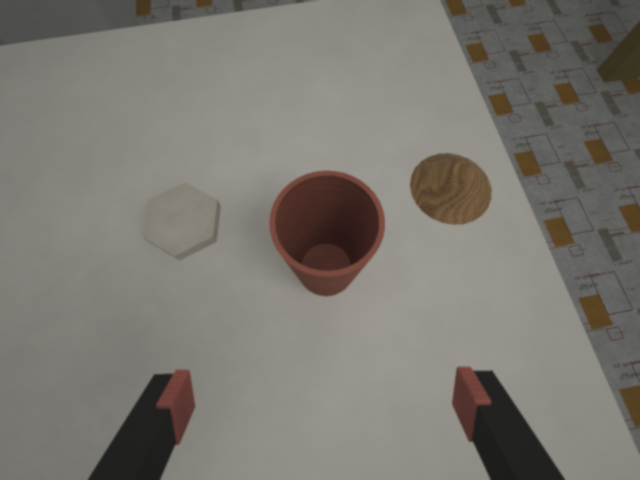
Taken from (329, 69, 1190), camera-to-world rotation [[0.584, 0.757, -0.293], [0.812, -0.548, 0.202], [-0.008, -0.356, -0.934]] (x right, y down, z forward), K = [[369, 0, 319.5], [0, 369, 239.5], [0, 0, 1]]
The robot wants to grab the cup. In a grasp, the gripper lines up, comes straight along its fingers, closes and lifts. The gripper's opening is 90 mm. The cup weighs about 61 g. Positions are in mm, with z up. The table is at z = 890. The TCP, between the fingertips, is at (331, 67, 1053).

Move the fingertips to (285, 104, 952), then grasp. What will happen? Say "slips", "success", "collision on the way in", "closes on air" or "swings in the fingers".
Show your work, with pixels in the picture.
Open fingertips: (258, 289) and (395, 287)
Their height above the table: 62 mm
Way in: clear.
The fingers overlap it by 7 mm from their tips.
They meet a corner or a slope.
That's too steep for friction to hold.
Answer: slips

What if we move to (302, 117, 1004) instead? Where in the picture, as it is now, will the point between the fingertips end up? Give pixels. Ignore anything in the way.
(367, 276)

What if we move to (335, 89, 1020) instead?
(367, 363)

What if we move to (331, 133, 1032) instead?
(446, 290)

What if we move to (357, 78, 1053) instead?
(396, 435)
